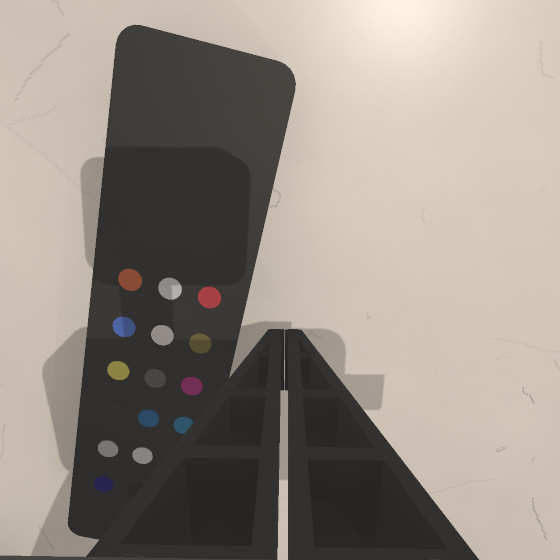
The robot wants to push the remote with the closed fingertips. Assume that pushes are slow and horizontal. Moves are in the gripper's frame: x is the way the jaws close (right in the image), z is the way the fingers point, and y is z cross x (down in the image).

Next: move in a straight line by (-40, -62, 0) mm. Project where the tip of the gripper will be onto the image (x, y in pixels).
(145, 135)

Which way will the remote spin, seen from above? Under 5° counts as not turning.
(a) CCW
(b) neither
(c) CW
a
